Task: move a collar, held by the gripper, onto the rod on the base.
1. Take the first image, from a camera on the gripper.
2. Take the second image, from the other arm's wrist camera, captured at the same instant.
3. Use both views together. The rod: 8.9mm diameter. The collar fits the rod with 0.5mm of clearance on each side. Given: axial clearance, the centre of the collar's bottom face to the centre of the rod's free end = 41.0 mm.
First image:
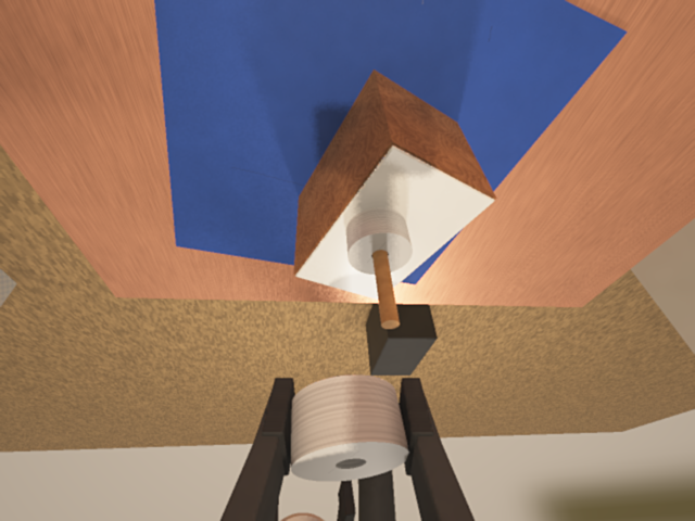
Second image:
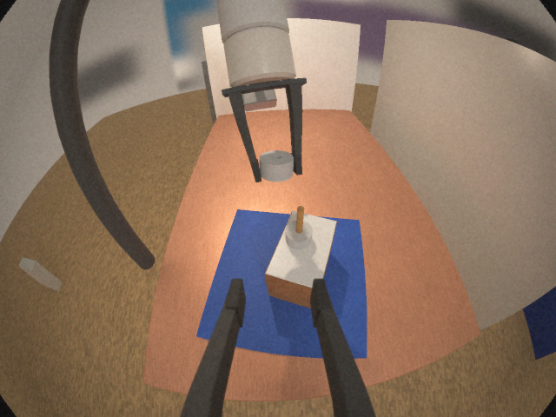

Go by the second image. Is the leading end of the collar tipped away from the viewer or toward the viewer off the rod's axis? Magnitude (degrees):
8 deg toward
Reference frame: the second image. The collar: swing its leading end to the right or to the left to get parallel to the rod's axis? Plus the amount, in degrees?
1 deg right
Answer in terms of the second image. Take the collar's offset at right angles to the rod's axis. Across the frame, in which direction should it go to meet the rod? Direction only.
right
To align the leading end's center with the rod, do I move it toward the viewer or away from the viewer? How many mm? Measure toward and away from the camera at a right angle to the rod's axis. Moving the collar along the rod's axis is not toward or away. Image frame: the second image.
15.7 mm toward
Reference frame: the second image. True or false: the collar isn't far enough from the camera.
False
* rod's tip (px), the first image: x=390, y=324
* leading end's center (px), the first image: x=344, y=400
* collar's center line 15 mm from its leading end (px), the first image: x=349, y=445
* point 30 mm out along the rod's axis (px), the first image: x=399, y=386
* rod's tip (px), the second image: x=300, y=208
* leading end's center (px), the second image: x=276, y=173
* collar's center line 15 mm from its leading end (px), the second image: x=276, y=161
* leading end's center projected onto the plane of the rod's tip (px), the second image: x=277, y=199
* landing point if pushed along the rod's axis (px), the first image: x=340, y=303
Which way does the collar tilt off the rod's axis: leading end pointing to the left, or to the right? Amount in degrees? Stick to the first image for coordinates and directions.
4 deg left
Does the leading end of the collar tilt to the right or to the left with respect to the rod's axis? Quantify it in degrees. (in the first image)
4 deg left
